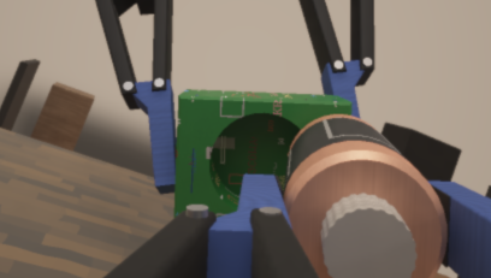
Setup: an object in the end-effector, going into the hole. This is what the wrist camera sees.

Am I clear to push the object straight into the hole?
No. Swing the object's back end 7° right, pivoting on its leading end. Shift the object 32.3 mm left and 1.1 mm down in the image. Then push it straight in.
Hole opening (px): (262, 165)
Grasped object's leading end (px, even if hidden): (338, 164)
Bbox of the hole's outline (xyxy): [209, 113, 314, 217]
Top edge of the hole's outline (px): (262, 112)
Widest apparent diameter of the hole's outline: 105 px
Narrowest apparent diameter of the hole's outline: 104 px
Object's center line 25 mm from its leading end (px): (343, 180)
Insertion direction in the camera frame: [-0.01, -0.03, 1.00]
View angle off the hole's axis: 14°
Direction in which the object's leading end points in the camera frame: [0.11, -0.03, 0.99]
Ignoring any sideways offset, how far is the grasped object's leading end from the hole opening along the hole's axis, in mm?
Hard to tell from nearly end-on: about 1 to 23 mm. A look from the side would settle it.
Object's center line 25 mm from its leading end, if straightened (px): (352, 180)
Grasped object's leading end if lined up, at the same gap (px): (262, 167)
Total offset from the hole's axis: 32.3 mm
